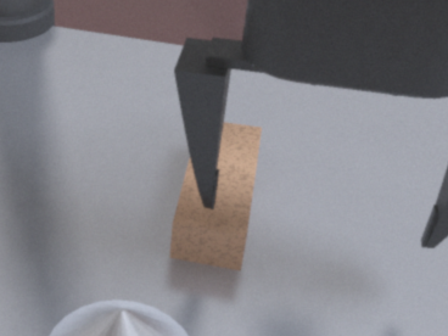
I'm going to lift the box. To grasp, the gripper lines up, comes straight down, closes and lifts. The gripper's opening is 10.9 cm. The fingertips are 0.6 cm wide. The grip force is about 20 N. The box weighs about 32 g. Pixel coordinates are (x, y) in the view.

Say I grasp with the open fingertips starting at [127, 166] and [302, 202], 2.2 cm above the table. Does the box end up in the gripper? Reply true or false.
true
